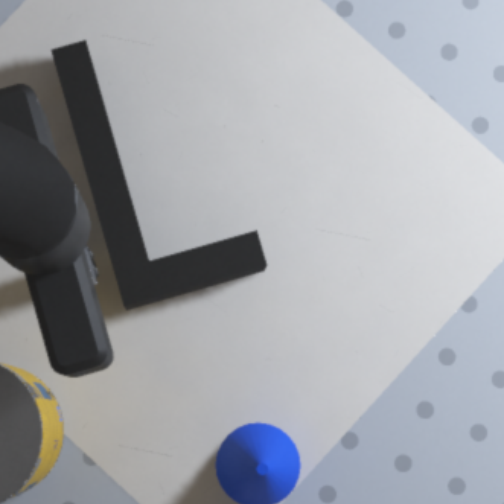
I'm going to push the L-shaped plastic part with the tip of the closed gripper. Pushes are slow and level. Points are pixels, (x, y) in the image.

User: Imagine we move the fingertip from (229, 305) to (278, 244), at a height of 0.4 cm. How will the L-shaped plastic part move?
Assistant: It slides, and turns counterclockwise by about 15° (seen from above).
